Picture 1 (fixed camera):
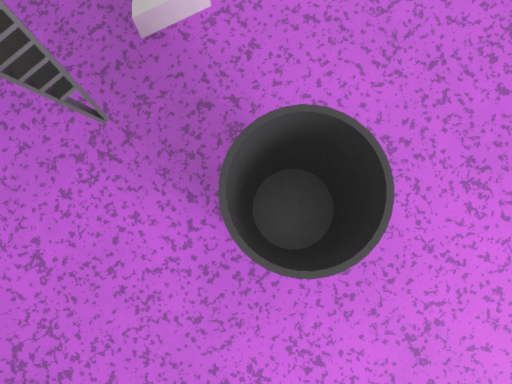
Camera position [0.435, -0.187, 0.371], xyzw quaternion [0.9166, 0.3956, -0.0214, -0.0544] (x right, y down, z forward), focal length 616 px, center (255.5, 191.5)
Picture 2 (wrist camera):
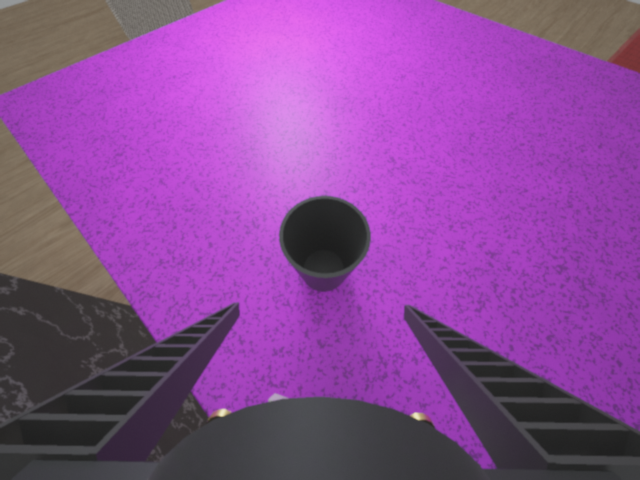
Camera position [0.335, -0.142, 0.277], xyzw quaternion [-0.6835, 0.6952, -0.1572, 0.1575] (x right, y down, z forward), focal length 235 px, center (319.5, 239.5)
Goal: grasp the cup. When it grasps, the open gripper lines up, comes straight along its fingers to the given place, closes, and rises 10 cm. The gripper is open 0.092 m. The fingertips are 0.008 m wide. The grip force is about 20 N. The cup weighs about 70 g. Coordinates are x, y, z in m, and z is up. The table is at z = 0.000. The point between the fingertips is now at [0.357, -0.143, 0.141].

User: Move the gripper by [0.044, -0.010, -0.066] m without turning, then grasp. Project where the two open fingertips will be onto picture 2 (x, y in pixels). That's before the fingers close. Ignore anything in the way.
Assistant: [280, 270] and [383, 271]

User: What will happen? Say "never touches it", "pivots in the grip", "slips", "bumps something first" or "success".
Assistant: slips

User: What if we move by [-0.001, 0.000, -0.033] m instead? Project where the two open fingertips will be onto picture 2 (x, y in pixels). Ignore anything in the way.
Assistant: [254, 318] and [388, 319]

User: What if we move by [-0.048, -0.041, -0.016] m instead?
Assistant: [313, 405] and [486, 408]
